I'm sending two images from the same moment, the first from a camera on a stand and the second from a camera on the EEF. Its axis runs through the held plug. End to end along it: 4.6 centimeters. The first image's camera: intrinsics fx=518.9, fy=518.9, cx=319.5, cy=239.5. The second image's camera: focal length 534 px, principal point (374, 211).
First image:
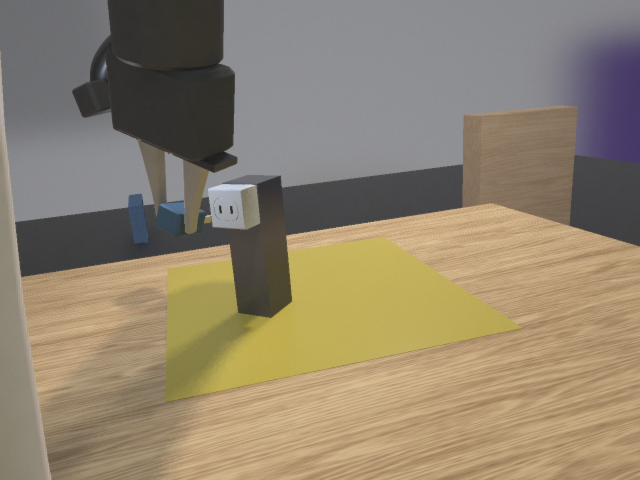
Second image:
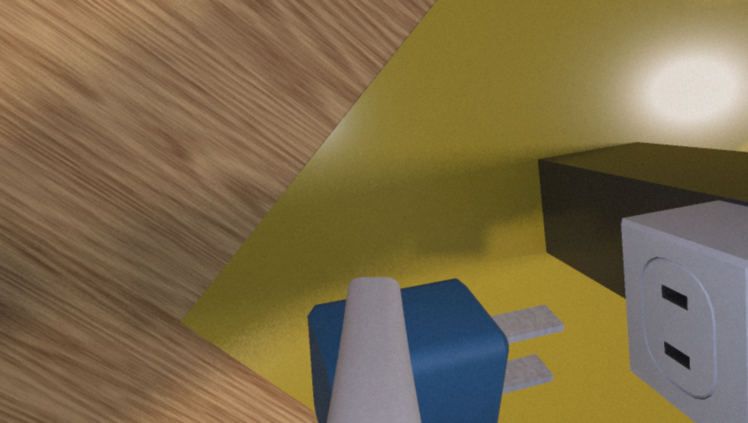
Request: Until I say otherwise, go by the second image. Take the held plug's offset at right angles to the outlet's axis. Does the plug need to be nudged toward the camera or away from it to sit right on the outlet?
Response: Away from it

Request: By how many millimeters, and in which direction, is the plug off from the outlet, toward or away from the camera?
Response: 1.3 mm toward the camera

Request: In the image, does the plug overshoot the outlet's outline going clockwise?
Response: Yes.

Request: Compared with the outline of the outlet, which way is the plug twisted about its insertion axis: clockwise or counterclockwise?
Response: It's twisted clockwise.

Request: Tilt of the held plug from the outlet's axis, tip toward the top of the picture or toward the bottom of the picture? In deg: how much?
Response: Up, 2°

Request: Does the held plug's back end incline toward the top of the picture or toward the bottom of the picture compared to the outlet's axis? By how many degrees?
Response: Down, 2°

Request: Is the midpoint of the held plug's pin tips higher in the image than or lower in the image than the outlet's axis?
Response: Higher

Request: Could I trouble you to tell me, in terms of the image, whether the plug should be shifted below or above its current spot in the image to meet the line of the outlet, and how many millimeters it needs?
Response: Below, 1.8 mm

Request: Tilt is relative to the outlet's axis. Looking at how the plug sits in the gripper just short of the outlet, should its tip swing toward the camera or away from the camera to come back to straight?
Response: Its tip should swing 10° toward the camera.

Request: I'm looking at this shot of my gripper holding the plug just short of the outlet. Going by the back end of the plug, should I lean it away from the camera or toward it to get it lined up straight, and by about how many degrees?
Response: Away from the camera, 10°
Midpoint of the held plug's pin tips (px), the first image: (206, 216)
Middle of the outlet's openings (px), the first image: (225, 209)
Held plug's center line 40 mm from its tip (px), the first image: (172, 219)
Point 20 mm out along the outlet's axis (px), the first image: (212, 215)
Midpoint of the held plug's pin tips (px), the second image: (550, 342)
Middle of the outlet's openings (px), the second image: (675, 326)
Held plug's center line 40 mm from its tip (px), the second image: (353, 389)
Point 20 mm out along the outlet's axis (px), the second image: (581, 345)
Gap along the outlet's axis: 26.5 mm
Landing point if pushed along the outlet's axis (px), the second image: (676, 316)
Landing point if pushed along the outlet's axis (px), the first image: (223, 209)

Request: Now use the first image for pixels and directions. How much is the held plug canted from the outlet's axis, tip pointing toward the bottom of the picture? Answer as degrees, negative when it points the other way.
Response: +10

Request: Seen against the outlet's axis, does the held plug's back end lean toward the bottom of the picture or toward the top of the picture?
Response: Up
